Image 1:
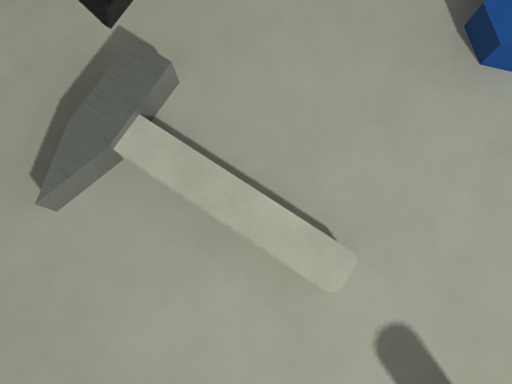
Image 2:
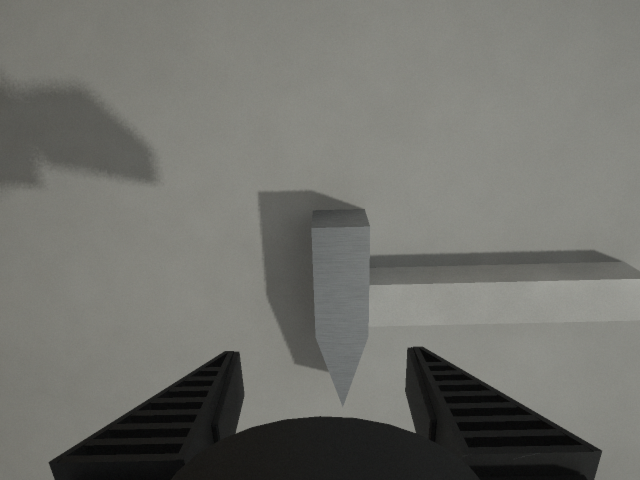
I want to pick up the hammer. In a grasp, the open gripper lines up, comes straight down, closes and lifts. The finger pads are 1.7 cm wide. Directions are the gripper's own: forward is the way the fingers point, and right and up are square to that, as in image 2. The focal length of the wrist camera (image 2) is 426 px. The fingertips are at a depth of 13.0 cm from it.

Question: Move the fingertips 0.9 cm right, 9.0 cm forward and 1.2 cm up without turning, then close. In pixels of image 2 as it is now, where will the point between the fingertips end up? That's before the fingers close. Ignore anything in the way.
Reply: [339, 231]

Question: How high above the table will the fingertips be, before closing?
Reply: 1.6 cm

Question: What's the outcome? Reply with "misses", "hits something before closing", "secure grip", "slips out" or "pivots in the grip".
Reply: secure grip

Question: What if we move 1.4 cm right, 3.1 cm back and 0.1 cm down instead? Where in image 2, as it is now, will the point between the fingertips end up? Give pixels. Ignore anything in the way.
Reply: [384, 457]

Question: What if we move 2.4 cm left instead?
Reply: [246, 373]

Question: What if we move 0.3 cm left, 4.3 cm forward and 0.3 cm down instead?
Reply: [316, 307]
